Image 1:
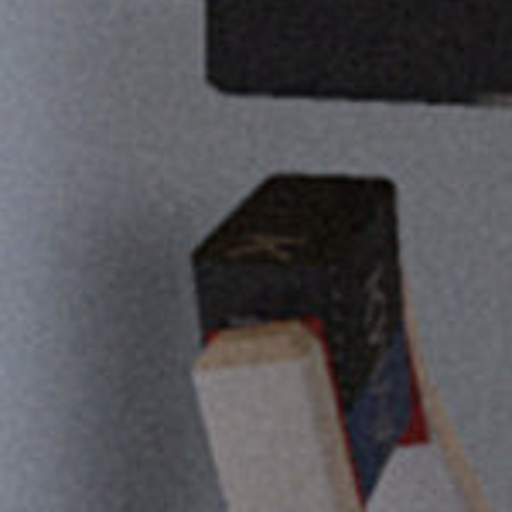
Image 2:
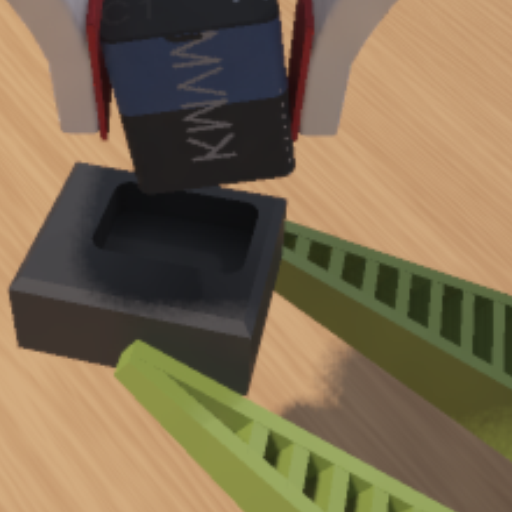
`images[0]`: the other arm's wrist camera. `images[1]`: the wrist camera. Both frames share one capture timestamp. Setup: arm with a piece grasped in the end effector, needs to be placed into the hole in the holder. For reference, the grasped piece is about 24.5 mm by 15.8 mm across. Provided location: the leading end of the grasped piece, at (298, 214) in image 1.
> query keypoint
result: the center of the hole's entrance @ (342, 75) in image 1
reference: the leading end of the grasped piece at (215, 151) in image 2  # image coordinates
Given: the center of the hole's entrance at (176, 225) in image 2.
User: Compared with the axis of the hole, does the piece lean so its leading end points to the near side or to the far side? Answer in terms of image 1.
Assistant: Near side
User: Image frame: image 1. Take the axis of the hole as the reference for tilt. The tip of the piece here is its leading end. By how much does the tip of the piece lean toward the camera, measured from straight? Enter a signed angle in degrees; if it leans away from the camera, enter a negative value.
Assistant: 6.9°
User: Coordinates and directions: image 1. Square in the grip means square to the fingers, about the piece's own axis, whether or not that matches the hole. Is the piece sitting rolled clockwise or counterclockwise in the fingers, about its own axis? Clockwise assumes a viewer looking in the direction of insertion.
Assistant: Counterclockwise
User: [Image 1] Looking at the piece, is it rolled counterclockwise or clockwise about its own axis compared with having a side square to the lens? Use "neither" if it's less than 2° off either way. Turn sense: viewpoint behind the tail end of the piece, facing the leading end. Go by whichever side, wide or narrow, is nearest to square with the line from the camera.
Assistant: Counterclockwise
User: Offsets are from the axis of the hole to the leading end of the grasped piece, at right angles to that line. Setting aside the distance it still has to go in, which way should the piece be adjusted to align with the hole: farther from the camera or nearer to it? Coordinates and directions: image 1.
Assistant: Farther
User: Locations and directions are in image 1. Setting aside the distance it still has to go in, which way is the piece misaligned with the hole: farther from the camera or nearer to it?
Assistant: Nearer
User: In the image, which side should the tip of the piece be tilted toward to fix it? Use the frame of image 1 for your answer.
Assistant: Right
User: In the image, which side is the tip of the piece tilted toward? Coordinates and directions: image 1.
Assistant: Left
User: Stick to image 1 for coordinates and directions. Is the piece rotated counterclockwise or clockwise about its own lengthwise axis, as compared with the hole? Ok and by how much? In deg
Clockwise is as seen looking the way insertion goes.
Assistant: 16.3° counterclockwise
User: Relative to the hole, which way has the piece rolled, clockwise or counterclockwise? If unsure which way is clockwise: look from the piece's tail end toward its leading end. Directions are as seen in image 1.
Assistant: Counterclockwise
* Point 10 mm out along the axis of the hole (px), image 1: (338, 167)
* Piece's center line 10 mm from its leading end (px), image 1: (306, 299)
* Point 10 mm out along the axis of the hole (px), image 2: (176, 180)
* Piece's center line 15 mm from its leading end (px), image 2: (202, 80)
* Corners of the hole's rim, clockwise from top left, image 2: (119, 179), (261, 204), (241, 276), (87, 246)
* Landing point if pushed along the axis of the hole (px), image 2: (213, 214)
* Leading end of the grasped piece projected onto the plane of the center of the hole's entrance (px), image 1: (301, 82)
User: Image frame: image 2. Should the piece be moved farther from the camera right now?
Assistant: No
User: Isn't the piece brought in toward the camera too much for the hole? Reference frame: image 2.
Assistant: No
